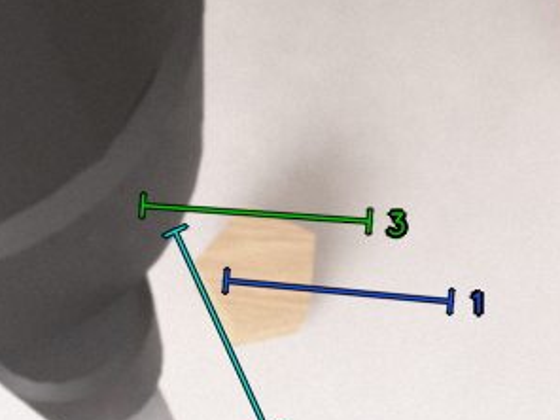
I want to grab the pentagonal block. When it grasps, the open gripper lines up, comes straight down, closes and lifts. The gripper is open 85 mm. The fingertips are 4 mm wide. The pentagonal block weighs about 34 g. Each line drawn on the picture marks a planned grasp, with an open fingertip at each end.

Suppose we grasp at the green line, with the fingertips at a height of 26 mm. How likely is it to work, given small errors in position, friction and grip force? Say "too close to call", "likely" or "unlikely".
unlikely
